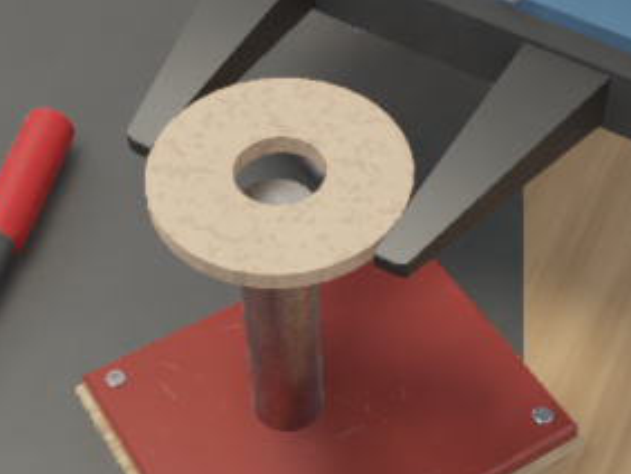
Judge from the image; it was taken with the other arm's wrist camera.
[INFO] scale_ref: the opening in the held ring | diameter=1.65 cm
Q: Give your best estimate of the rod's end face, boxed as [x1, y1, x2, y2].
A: [233, 178, 316, 240]

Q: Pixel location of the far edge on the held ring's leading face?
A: (274, 94)

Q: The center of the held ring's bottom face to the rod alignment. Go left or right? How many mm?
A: 1.3 mm left

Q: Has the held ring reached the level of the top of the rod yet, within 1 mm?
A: No

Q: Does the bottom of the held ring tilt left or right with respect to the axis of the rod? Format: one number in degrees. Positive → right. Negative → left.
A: 0.4

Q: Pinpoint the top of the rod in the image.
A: (275, 209)

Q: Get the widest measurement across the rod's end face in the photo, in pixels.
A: 83

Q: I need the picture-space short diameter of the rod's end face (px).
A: 62

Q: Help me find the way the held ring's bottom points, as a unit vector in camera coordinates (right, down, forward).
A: [0.00, 0.66, 0.75]

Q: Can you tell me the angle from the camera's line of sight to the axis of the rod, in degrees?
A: 41.8

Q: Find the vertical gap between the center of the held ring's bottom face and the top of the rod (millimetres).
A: 6.4

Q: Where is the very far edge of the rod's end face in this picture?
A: (273, 178)

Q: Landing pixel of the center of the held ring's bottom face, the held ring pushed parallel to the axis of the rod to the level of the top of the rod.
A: (282, 210)

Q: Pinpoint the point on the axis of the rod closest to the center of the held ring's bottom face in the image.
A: (273, 184)

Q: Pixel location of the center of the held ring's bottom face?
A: (280, 185)

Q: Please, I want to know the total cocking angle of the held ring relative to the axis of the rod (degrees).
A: 0.4

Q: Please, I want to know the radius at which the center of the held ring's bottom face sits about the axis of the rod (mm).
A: 1.3
